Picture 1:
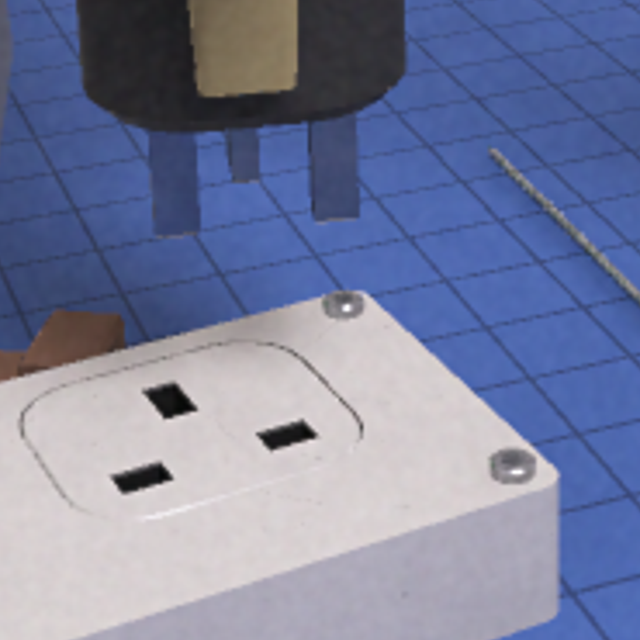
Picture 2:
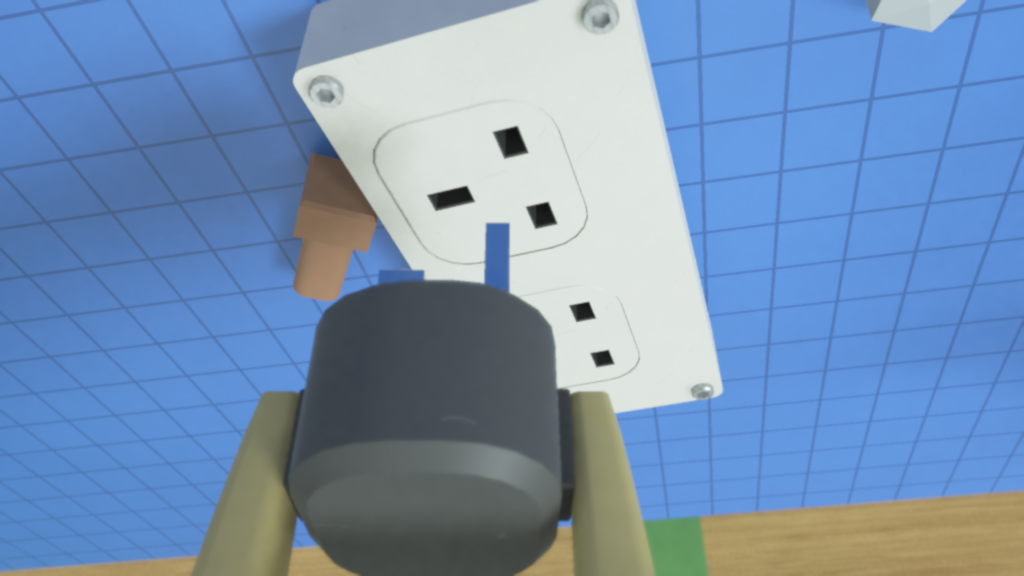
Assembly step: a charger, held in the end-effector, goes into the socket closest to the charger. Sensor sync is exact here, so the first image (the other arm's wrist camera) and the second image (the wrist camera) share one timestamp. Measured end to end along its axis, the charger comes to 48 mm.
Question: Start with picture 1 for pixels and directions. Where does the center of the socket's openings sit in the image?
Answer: (189, 424)

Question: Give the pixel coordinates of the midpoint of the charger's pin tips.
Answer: (249, 194)

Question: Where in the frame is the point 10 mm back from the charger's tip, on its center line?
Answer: (246, 129)

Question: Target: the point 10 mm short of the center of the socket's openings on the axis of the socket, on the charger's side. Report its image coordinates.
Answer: (186, 361)

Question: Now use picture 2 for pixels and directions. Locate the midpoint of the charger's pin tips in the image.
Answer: (445, 275)

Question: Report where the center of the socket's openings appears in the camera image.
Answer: (484, 190)

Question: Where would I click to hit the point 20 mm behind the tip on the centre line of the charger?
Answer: (439, 369)

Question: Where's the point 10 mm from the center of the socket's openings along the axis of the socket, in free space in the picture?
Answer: (483, 225)

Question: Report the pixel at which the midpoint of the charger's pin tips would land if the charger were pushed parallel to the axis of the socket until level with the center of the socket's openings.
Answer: (453, 152)

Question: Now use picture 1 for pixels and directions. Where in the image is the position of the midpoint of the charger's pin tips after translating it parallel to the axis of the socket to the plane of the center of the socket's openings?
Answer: (259, 394)

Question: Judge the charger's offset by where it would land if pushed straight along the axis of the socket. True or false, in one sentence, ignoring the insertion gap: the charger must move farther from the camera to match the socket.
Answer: False, it must not move farther from the camera.

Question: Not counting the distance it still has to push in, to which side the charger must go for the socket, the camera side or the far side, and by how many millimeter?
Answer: To the camera side, 6.7 mm.

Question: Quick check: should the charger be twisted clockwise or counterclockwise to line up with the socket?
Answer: counterclockwise

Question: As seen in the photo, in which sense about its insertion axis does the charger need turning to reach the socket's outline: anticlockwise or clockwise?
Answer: anticlockwise

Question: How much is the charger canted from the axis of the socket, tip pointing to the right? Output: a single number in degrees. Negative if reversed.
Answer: 0
